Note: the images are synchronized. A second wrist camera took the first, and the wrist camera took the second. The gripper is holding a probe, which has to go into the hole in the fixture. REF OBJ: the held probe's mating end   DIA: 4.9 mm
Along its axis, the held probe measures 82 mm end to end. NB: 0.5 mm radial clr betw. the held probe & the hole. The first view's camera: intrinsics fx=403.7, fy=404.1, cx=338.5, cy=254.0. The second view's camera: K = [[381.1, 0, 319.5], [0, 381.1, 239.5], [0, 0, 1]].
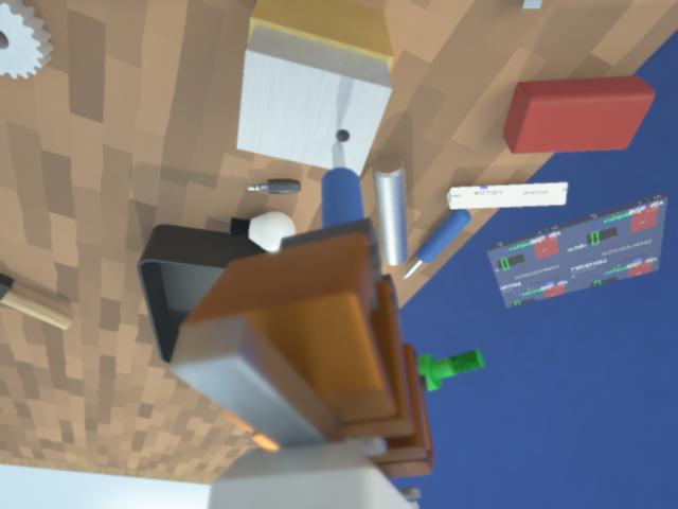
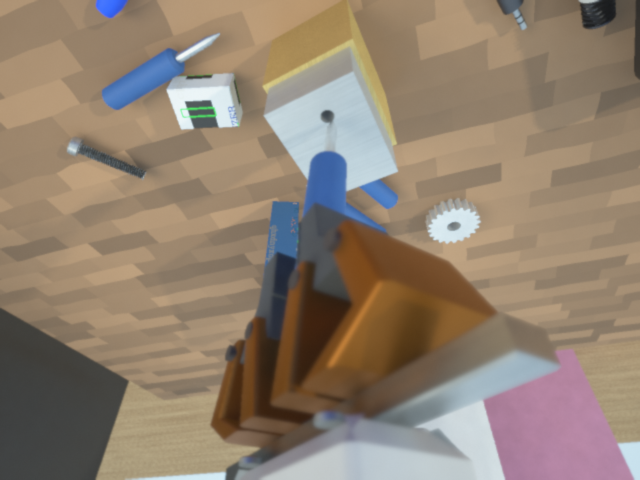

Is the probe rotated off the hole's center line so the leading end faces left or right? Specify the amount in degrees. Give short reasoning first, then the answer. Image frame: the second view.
Leading end at [332, 120]
50 mm back along its center line: [325, 203]
If it were straight, that would be at [335, 202]
The difference has a component of 10.7 px left
At about 3.06 px/mm, that's 10.7 / 3.06 = 3.5 mm
Its tail end leans asin(3.5 / 50) = 4° that way, so its leading end points right
=> 4° right
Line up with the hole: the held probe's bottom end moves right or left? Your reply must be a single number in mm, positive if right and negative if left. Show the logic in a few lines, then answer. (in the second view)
Leading end at [332, 120], hole at [327, 116]
Gap along the axis ≈ 1.5 mm
Pushed straight in, it lands at [332, 118]
Its miss has a component of 4.9 px right
Scale that way ≈ 2.41 px/mm
Offset = 4.9 / 2.41 = 2.0 mm
=> -2.0
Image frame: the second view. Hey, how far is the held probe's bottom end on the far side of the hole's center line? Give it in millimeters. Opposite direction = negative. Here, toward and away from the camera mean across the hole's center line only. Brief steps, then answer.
The second view: leading end at [332, 120], hole at [327, 116]
The first view: leading end at [337, 139], hole at [342, 135]
Let g be the gap along the axis, d the offset away from the second view's camera, and s the offset to the right in the second view
s ≈ 2.0 mm
In the second view it looks 1.8 mm out along the axis: 0.5 g + 0.86 d - 0.01 s = 1.8
In the first view it looks 1.4 mm out along the axis: 0.53 g - 0.55 d + 0.65 s = 1.4
Solving: g = 1.5 mm, d = 1.3 mm
=> 1.3
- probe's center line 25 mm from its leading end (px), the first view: [339, 174]
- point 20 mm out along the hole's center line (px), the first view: [343, 165]
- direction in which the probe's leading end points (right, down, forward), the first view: [-0.04, -0.70, 0.71]
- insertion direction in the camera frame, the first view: [0.00, -0.74, 0.67]
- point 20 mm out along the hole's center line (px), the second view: [328, 144]
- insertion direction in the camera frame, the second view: [0.00, -0.74, 0.67]
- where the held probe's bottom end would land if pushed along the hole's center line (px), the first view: [337, 137]
